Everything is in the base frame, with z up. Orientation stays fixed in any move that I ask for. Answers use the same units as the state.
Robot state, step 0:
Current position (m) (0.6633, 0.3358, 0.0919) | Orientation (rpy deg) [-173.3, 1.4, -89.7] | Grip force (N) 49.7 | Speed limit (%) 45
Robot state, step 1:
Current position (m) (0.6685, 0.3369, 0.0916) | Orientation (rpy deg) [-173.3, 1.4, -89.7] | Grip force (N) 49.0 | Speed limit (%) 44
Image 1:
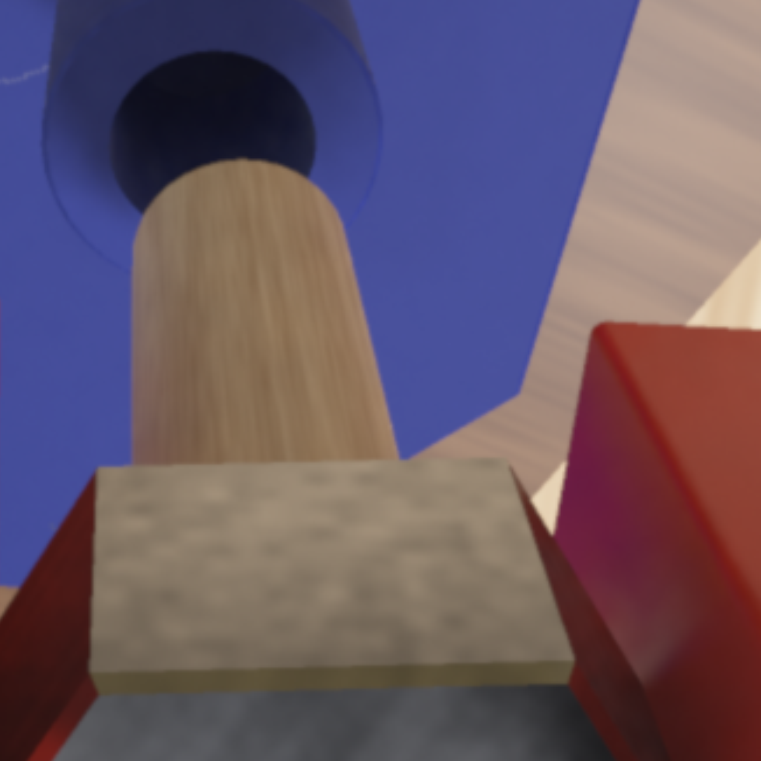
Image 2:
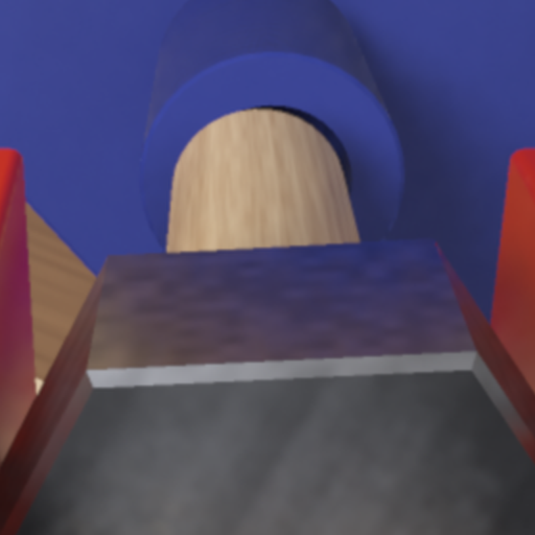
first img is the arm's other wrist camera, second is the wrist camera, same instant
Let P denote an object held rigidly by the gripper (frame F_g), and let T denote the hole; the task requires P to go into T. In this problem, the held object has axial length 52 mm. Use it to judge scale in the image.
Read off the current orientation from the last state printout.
[-173.3, 1.4, -89.7]

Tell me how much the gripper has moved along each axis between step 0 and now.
(0.0052, 0.0011, -0.0003)

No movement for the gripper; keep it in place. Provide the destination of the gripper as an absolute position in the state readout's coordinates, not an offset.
(0.6685, 0.3369, 0.0916)
